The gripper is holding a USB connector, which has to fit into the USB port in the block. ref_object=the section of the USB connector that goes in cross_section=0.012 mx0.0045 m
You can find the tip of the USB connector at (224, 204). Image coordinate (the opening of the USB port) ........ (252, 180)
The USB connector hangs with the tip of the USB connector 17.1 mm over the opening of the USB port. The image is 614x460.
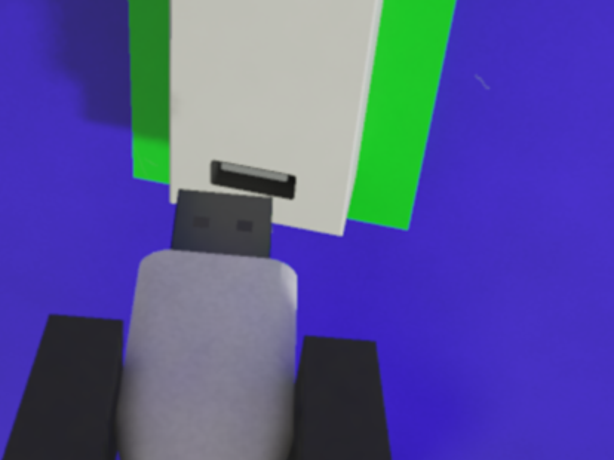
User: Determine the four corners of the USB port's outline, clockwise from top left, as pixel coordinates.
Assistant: (210, 158), (297, 175), (294, 200), (209, 184)
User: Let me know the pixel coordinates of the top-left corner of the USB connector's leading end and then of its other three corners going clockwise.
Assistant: (178, 186), (273, 195), (270, 220), (176, 212)
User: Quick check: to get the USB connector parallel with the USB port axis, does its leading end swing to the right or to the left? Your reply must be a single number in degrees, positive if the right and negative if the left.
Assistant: +10
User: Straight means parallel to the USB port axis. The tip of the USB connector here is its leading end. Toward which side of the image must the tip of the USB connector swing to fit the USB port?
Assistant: Right
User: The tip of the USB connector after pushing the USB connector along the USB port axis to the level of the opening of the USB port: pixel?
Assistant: (253, 117)
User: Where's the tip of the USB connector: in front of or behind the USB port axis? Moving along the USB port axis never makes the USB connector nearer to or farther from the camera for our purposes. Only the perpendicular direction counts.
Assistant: in front
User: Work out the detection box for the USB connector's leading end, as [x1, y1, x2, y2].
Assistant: [176, 186, 273, 220]
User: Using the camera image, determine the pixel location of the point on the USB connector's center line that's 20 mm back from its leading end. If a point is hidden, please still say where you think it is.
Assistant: (213, 328)
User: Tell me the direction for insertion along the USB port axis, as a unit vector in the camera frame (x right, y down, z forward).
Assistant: [0.18, -0.66, 0.73]
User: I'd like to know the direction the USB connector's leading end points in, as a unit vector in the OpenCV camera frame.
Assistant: [0.00, -0.66, 0.75]
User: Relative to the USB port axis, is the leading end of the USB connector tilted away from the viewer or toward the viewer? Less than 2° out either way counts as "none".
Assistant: away
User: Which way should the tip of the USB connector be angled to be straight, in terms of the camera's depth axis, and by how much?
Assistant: Toward the camera, 3°
